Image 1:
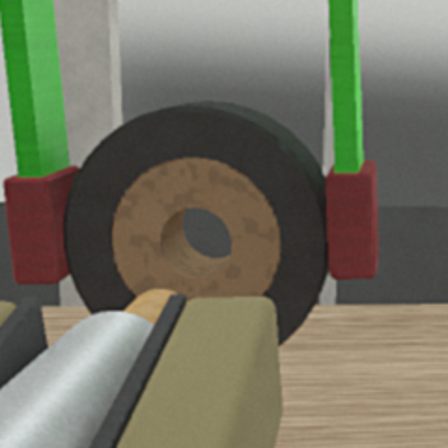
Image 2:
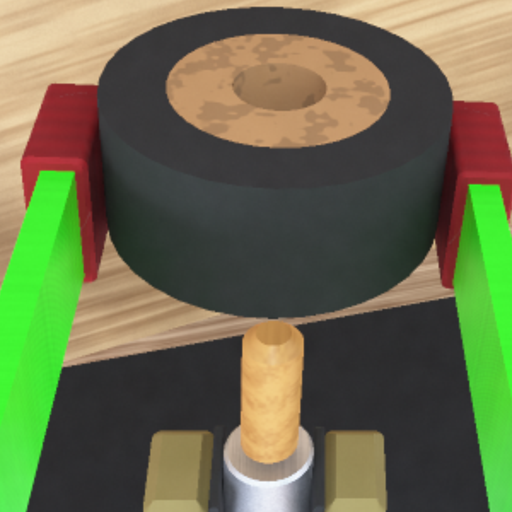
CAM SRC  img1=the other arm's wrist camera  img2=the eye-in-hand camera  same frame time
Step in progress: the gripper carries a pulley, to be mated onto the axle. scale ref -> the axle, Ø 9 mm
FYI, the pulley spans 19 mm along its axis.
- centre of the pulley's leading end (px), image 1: x=196, y=243
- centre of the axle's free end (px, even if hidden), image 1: x=165, y=318
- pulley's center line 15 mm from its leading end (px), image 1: x=211, y=229
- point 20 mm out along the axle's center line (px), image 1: x=192, y=287
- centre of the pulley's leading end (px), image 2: x=276, y=212
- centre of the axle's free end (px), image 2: x=273, y=333
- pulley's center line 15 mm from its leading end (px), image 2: x=279, y=112
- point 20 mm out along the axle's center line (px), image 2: x=277, y=226
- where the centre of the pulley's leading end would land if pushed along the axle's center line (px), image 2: x=270, y=360
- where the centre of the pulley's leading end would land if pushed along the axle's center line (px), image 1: x=159, y=278

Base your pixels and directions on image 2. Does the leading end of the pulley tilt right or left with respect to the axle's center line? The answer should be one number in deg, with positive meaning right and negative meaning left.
0

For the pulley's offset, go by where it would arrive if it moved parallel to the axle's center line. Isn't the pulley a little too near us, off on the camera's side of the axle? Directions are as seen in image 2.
Yes

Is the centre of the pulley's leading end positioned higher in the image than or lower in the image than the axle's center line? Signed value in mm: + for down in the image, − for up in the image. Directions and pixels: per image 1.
-5.5
